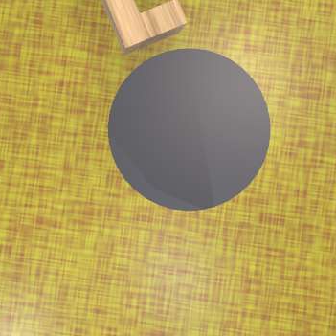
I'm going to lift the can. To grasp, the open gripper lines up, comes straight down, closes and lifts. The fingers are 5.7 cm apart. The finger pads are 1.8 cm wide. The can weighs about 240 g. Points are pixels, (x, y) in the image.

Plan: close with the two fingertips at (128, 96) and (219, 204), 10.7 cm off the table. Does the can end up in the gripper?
No
